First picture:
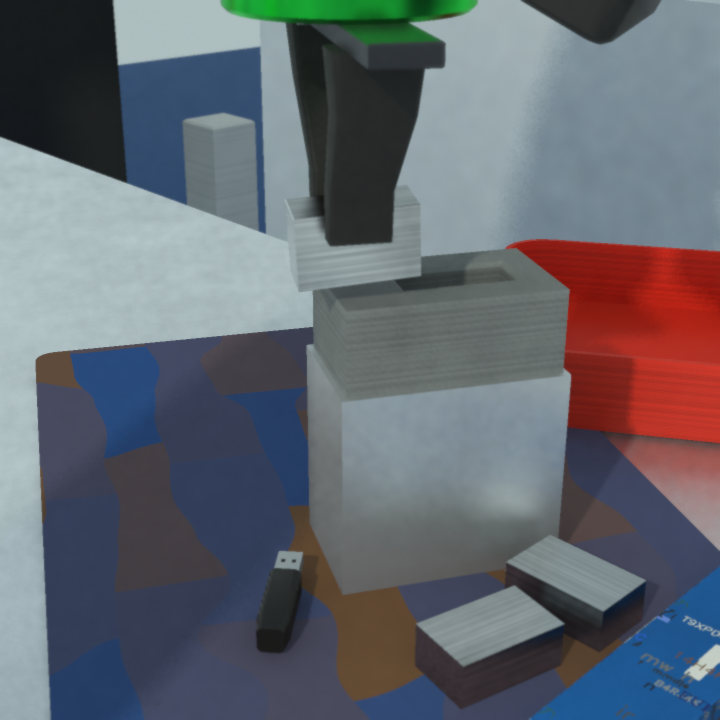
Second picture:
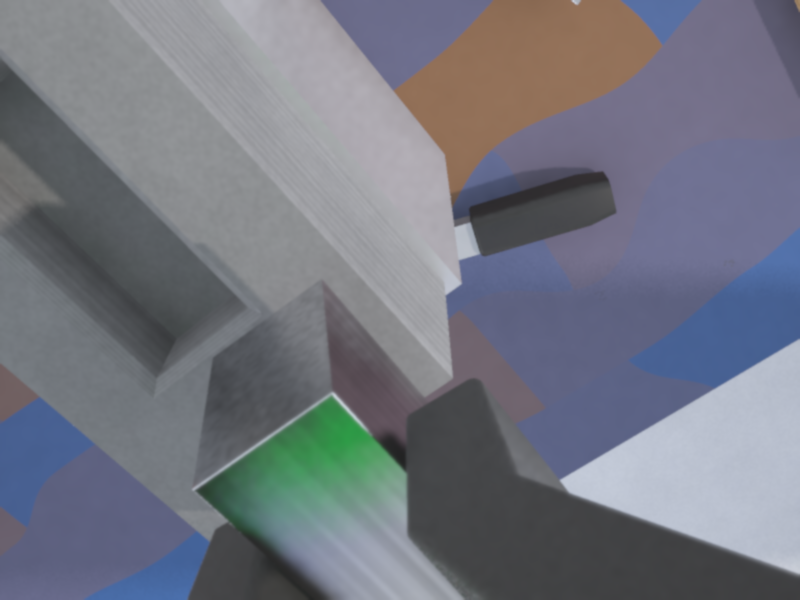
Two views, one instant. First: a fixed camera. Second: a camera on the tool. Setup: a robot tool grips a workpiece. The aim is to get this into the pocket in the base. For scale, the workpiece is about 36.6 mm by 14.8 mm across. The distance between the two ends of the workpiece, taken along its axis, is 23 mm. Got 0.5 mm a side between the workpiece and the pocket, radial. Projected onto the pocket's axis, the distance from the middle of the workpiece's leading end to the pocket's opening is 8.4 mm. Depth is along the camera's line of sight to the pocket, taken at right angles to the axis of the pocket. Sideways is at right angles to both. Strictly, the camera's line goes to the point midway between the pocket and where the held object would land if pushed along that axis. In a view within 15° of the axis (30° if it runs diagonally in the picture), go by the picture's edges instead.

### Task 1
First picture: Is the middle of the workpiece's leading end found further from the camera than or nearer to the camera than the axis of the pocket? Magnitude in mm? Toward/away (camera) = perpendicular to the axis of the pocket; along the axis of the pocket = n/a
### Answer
Nearer, 23.5 mm
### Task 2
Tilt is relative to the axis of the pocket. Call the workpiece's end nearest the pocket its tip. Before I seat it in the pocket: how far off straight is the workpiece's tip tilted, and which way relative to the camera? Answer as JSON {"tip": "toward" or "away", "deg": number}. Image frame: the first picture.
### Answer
{"tip": "away", "deg": 7.2}
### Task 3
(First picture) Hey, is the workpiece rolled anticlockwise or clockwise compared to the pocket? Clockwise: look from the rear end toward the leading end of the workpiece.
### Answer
Clockwise
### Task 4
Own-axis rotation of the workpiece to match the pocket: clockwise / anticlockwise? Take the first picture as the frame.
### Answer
Anticlockwise
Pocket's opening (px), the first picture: (454,275)
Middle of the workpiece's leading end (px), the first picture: (355,273)
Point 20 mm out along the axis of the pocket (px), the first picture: (456,214)
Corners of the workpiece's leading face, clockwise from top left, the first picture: (290,270), (408,255), (421,276), (298,292)
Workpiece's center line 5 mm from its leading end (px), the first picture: (354,258)
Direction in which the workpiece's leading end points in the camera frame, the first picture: [0.04, 0.86, 0.50]
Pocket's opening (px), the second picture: (81,237)
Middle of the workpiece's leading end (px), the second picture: (368,428)
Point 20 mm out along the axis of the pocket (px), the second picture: (7,318)
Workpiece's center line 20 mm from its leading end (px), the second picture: (387,547)
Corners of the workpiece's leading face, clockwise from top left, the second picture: (212,356), (321,278), (505,490), (407,553)
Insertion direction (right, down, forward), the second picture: [0.01, -0.44, 0.90]
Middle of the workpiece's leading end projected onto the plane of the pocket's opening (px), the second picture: (371,389)
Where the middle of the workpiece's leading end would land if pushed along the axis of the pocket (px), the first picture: (355,299)
